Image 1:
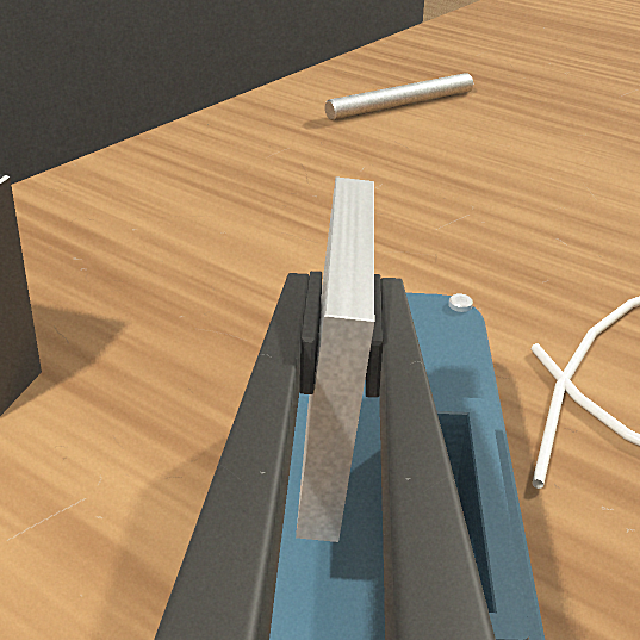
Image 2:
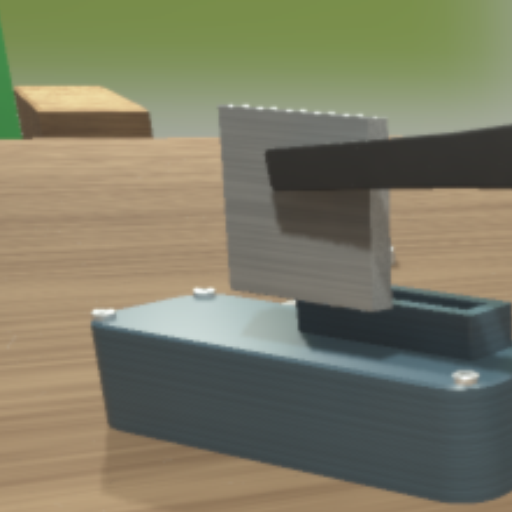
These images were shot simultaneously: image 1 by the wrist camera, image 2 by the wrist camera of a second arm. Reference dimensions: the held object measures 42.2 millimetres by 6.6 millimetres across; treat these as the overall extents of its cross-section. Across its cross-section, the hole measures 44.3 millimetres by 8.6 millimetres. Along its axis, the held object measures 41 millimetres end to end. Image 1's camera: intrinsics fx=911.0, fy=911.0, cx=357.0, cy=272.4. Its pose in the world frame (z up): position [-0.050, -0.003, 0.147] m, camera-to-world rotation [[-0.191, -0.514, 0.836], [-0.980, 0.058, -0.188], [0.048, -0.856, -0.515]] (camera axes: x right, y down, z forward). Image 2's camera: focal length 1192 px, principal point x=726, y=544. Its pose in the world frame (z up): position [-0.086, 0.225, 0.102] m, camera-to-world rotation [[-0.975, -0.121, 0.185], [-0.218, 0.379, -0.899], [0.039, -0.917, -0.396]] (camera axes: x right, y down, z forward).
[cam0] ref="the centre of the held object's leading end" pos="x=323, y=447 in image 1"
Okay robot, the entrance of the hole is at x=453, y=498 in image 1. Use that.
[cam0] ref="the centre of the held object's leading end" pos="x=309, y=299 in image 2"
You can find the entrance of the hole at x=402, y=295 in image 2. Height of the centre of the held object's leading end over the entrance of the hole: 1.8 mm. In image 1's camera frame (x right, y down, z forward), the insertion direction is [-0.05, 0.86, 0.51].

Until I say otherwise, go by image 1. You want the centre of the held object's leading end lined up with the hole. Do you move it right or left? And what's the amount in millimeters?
22.6 mm right
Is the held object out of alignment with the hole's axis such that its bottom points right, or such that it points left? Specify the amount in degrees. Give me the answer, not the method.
4° left
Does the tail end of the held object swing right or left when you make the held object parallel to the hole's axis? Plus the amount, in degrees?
4° left
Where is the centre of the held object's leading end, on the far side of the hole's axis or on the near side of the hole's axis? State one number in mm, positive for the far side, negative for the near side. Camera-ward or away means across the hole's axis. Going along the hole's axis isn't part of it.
7.4
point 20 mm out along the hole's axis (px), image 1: x=466, y=404
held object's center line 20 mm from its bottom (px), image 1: x=336, y=354
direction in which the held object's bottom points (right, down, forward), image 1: [-0.12, 0.85, 0.51]
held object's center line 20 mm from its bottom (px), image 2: x=305, y=210
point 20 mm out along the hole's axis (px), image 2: x=396, y=212
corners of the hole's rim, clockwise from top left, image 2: x=319, y=287, x=342, y=282, x=487, y=303, x=466, y=309
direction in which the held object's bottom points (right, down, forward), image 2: [-0.07, 0.94, 0.33]
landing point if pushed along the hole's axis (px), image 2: x=310, y=306
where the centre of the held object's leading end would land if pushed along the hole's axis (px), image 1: x=323, y=454
